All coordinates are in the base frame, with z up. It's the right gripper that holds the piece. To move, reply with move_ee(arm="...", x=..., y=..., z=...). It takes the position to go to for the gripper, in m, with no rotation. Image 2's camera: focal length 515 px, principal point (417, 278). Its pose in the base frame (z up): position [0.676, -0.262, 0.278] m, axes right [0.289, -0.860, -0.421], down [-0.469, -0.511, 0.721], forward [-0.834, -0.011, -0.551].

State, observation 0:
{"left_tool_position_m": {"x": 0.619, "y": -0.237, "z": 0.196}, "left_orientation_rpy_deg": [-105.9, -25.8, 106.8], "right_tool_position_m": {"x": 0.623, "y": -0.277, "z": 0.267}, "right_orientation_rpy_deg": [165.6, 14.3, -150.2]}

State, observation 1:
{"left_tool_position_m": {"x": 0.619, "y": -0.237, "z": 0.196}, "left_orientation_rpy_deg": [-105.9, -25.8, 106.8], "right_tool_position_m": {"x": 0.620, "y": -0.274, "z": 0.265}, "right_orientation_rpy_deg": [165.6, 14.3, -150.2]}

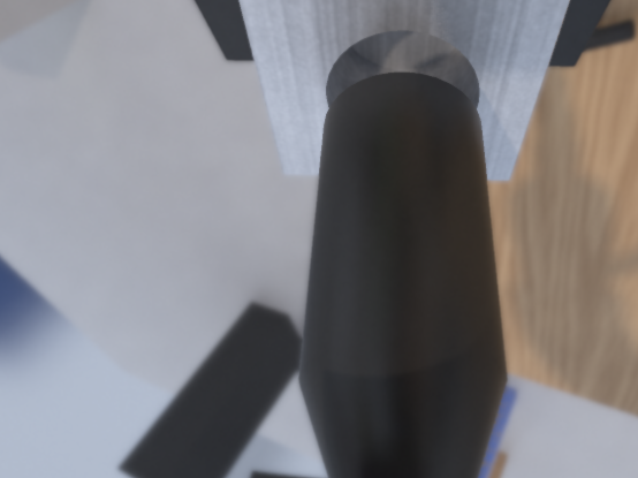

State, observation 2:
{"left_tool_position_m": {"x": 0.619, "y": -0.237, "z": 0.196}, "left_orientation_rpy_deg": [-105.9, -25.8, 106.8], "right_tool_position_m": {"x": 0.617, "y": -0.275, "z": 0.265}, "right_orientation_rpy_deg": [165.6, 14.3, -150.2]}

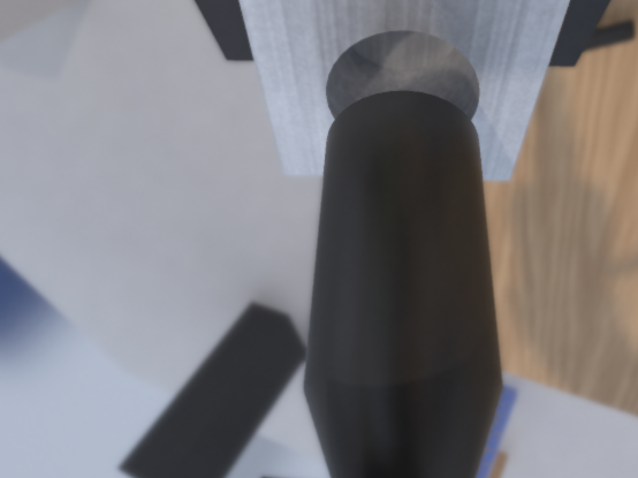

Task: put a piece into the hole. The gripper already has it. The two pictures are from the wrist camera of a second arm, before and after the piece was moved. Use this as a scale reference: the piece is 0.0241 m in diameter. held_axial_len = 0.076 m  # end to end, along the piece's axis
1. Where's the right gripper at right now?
{"x": 0.617, "y": -0.275, "z": 0.265}
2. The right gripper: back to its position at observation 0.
move_ee(arm="right", x=0.623, y=-0.277, z=0.267)
